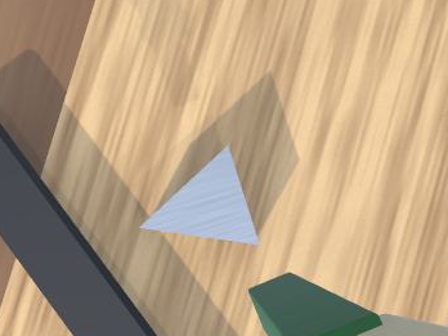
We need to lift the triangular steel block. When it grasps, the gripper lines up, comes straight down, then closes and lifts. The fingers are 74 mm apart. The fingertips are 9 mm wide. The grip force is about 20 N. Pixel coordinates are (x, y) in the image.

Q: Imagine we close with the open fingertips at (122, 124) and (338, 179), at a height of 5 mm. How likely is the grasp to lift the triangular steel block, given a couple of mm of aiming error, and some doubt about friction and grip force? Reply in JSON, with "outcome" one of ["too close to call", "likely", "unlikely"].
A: {"outcome": "too close to call"}
